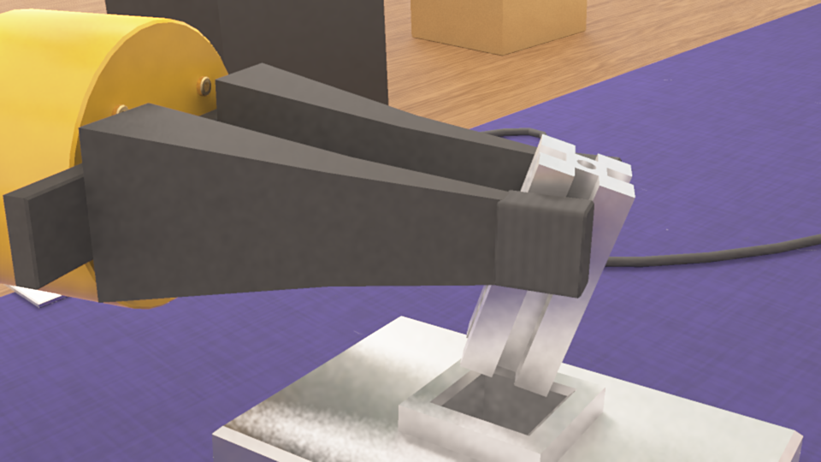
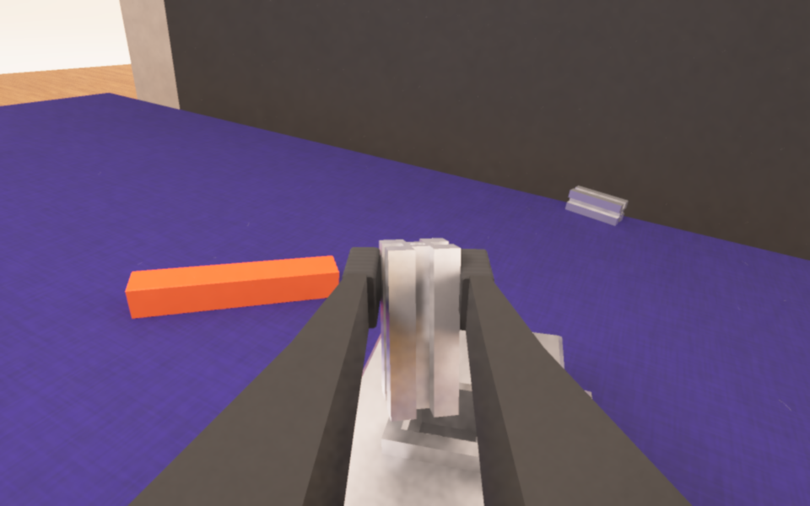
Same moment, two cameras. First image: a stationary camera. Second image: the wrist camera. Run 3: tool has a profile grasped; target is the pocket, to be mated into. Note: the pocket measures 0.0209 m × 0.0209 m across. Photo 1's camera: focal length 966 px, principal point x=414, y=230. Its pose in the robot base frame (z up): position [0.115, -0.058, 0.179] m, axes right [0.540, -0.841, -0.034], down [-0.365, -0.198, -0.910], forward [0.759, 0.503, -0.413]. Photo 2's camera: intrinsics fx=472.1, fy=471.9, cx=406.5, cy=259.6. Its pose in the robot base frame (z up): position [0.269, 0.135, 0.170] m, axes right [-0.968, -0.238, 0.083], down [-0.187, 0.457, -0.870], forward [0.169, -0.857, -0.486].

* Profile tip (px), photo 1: x=506, y=358
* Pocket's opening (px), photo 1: x=504, y=395
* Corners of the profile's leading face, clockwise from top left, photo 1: x=469, y=322, x=549, y=351, x=546, y=396, x=459, y=365
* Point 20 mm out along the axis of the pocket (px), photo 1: x=509, y=312
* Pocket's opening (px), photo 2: x=446, y=406
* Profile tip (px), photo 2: x=418, y=401
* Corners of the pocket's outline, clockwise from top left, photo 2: x=421, y=379, x=483, y=389, x=476, y=438, x=407, y=426
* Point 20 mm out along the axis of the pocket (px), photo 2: x=448, y=357
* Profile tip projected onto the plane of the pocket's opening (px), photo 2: x=418, y=412
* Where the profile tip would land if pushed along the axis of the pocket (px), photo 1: x=505, y=375
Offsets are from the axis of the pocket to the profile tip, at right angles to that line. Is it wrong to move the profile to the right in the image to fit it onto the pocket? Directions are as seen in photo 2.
No
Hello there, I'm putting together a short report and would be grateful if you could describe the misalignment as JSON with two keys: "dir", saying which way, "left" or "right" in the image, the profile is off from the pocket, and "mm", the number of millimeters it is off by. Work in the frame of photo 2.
{"dir": "left", "mm": 9.0}
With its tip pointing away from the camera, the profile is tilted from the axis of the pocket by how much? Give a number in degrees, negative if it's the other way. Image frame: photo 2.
-17
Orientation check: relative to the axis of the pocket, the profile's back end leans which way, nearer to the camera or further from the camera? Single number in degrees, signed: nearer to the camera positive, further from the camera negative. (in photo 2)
-17
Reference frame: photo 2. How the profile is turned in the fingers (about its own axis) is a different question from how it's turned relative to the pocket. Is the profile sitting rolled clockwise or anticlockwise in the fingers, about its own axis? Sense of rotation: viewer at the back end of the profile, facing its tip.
Anticlockwise
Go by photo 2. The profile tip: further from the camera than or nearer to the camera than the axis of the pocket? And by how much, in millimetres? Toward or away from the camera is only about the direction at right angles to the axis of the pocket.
Nearer, 2.6 mm
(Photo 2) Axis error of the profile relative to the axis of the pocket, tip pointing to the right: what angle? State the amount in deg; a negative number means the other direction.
0
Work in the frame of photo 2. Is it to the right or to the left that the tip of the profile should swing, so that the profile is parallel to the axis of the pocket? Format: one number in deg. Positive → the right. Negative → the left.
0
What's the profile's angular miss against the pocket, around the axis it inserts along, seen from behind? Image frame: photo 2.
24 degrees counterclockwise
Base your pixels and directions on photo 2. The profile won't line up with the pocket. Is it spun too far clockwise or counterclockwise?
It's spun 24° too far counterclockwise.
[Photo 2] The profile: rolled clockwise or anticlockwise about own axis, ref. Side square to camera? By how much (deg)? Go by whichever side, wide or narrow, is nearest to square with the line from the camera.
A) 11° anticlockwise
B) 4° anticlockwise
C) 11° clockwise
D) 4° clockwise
A
